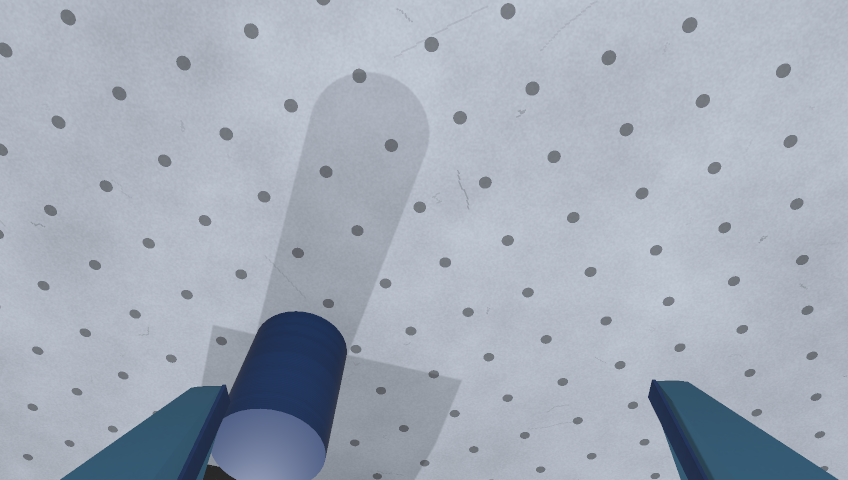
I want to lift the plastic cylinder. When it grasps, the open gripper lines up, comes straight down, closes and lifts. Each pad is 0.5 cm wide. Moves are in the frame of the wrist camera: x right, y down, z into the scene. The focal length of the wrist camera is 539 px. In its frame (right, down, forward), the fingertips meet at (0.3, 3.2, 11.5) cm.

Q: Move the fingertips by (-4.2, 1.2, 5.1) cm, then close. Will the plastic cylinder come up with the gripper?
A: Yes.

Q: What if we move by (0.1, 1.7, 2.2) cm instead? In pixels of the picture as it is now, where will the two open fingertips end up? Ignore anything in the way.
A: (262, 434) and (615, 430)

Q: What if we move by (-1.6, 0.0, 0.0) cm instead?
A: (155, 393) and (575, 388)

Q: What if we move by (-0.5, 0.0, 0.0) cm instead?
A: (206, 393) and (627, 388)
